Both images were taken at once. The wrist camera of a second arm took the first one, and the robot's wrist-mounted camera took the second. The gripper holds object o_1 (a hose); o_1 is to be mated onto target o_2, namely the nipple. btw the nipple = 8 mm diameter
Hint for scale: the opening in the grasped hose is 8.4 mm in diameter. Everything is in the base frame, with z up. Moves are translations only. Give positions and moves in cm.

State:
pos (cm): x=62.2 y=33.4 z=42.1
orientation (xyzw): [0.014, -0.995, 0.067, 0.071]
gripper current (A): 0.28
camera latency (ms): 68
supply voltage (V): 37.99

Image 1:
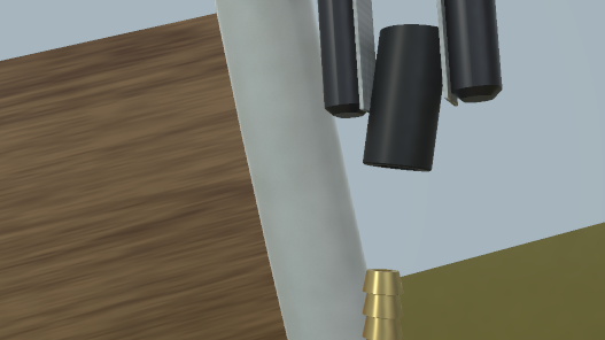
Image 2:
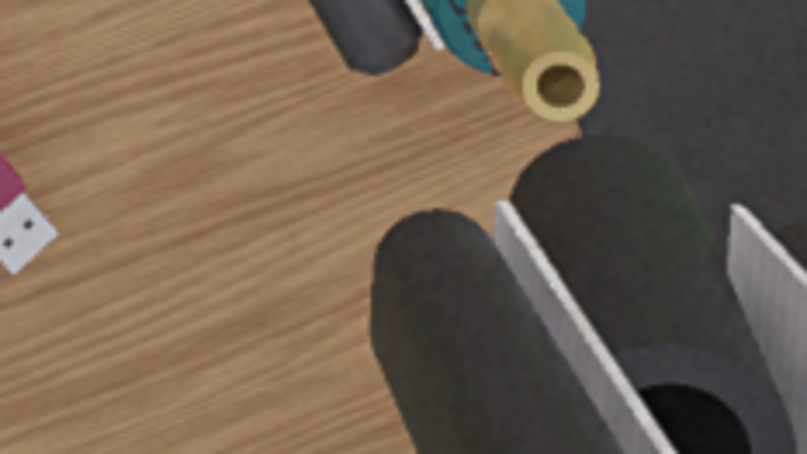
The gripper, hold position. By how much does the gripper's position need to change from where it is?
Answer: x=0.0 y=0.0 z=0.0
